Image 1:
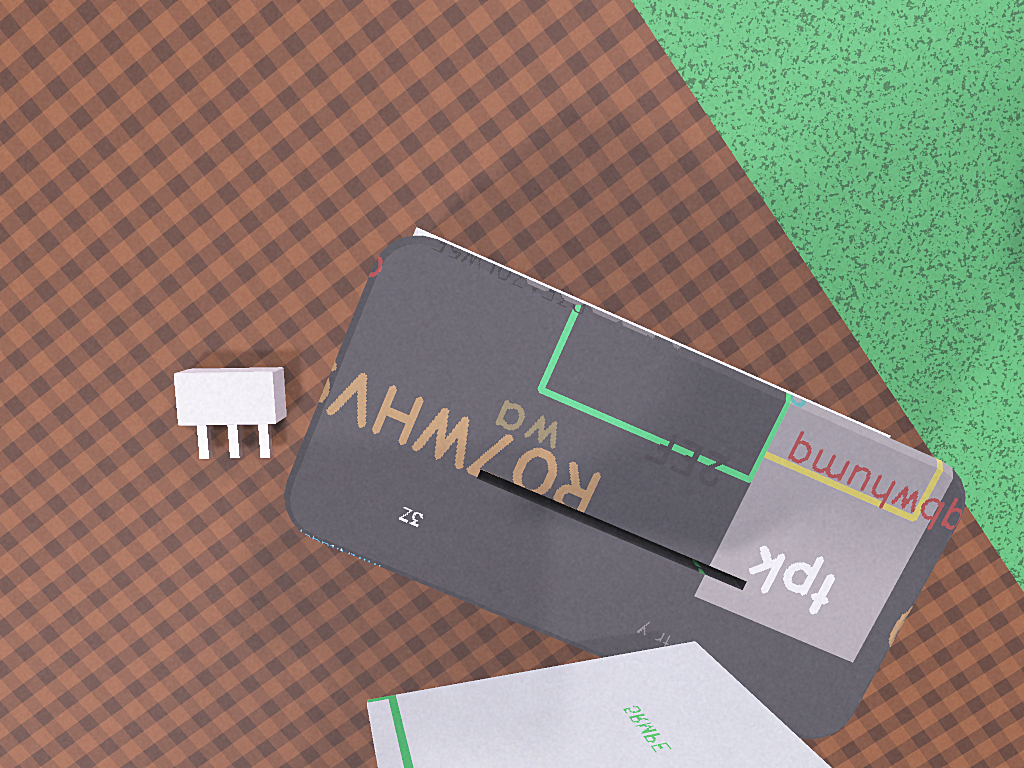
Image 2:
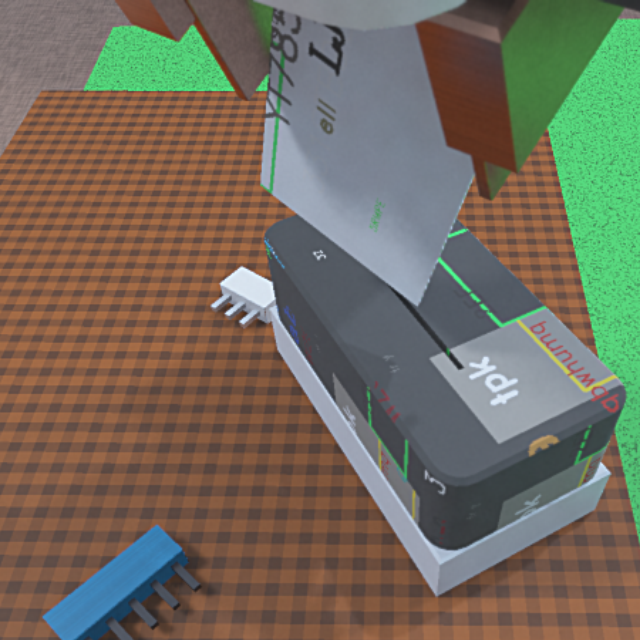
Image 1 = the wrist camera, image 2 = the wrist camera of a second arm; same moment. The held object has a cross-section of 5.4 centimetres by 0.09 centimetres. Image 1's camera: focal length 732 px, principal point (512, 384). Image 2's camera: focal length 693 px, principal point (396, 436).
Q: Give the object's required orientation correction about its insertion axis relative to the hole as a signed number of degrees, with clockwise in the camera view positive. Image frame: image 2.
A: 24.4°
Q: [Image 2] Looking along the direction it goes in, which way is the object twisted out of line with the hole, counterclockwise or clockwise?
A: It's twisted 24.4° counterclockwise out of line.
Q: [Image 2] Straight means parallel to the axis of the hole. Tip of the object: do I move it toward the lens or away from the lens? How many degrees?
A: Toward the lens, 11.2°
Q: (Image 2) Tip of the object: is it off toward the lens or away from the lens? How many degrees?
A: Away from the lens, 11.2°
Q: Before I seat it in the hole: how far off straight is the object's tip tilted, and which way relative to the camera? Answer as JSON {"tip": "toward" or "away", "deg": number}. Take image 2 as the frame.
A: {"tip": "away", "deg": 11.2}
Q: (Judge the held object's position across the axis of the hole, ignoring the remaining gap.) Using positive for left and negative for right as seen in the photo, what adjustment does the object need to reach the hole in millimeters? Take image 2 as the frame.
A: -19.8 mm
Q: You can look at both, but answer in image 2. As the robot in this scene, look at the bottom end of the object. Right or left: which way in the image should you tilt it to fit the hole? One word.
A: right
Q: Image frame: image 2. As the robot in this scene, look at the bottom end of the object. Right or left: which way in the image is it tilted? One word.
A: left
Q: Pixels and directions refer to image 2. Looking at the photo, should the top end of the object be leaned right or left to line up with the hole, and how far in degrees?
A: Left, 12.7°
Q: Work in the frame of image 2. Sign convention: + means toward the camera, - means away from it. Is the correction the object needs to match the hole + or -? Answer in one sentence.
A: The correction is -.
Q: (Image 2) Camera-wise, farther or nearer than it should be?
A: Nearer
